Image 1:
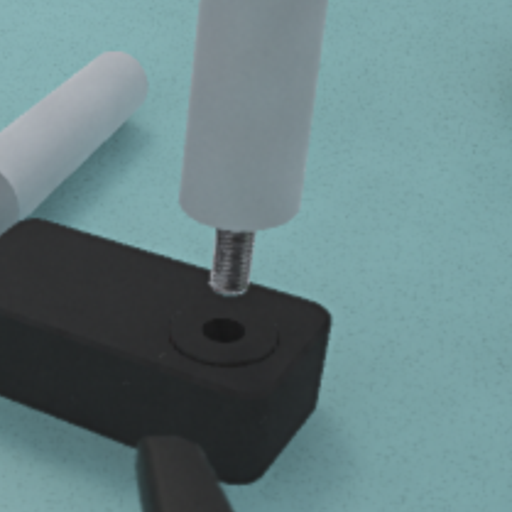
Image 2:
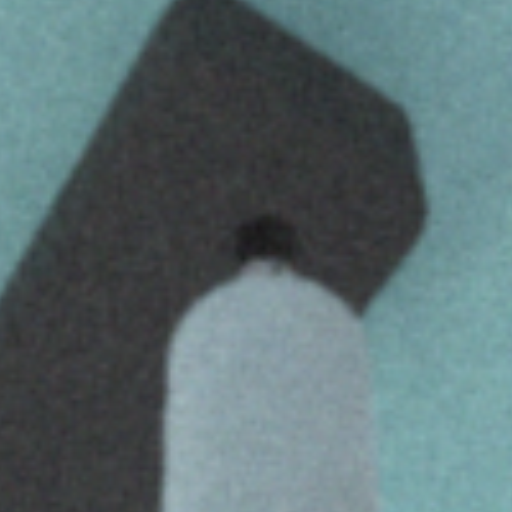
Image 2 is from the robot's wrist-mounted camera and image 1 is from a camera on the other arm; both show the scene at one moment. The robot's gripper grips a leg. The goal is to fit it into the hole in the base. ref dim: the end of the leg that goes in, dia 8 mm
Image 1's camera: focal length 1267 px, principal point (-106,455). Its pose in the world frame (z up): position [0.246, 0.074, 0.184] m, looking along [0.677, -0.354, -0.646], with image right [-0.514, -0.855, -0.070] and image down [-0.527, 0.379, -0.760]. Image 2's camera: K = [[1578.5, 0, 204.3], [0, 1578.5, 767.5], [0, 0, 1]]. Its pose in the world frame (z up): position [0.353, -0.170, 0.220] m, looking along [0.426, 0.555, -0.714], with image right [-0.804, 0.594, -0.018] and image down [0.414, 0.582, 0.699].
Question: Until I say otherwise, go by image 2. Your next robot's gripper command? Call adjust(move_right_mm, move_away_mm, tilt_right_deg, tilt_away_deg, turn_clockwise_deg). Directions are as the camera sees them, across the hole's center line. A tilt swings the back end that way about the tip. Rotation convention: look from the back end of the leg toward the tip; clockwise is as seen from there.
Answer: adjust(0.0, 0.1, 0, 0, 0)
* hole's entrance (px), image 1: (223,330)
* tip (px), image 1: (229,285)
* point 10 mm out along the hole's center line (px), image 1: (228,290)
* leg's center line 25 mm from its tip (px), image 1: (242,176)
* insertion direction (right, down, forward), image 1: [0.07, 0.76, 0.65]
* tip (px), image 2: (267,287)
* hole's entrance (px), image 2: (266,246)
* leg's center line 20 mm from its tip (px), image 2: (269,370)
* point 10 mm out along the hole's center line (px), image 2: (267,283)
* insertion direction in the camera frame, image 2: [0.02, -0.70, 0.71]
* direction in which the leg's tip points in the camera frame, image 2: [0.02, -0.70, 0.71]
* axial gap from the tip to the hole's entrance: 11.1 mm
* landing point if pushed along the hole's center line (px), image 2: (266,246)
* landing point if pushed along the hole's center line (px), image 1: (223,330)
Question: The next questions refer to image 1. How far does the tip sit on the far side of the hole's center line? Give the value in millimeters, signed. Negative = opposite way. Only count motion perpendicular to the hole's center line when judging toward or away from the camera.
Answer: 0.0
